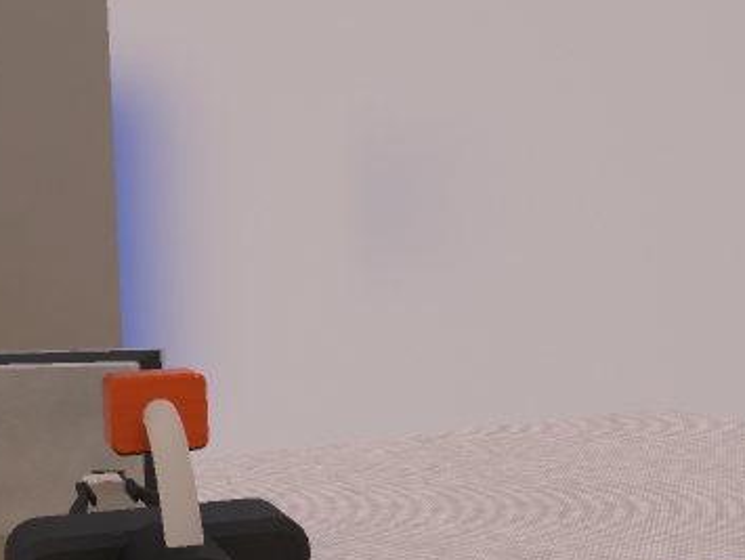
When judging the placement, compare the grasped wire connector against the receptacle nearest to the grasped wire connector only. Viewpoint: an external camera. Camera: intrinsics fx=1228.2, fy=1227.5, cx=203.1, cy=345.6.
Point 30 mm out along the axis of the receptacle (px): (96,487)

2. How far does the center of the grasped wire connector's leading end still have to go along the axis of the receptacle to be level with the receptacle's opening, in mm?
Hard to tell from this far: about 0 to 47 mm. A closer look would help.
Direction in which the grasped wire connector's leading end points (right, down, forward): [-0.22, -0.09, 0.97]

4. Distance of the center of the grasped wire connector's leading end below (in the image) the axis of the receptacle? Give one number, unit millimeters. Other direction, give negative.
-3

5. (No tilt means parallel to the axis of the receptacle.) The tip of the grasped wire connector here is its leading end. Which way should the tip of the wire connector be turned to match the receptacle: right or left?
Right
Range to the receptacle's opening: 69.8 cm
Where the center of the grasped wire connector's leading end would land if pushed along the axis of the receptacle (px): (108,472)

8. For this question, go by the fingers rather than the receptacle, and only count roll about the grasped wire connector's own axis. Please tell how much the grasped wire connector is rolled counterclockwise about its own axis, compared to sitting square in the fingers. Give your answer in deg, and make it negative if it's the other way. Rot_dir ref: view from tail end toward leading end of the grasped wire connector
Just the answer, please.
0.1
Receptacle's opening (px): (108,476)
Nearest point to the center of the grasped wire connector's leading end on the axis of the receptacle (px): (99,484)
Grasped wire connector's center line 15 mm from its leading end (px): (104,484)
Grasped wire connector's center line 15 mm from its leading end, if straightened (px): (93,485)
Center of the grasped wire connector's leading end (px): (100,479)
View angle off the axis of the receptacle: 17.1°

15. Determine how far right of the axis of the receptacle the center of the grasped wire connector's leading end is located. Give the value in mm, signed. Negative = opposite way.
0
